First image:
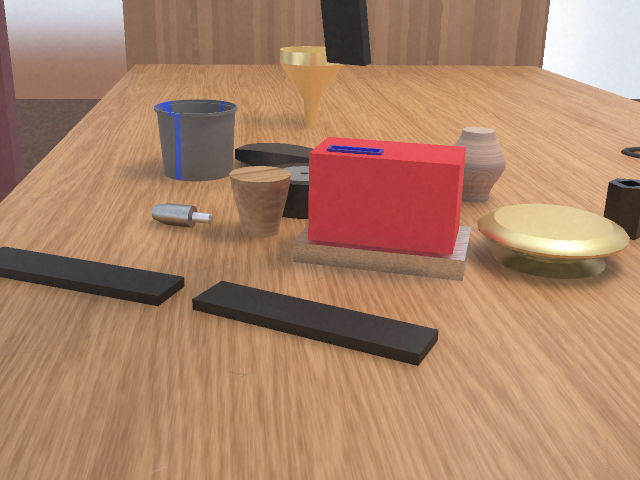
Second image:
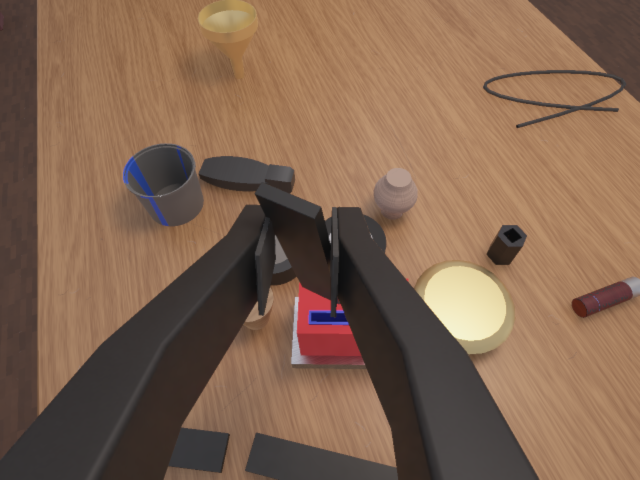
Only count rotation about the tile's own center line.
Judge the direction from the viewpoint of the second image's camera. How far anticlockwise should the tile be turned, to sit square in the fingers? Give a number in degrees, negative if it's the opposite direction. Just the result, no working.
+26.5
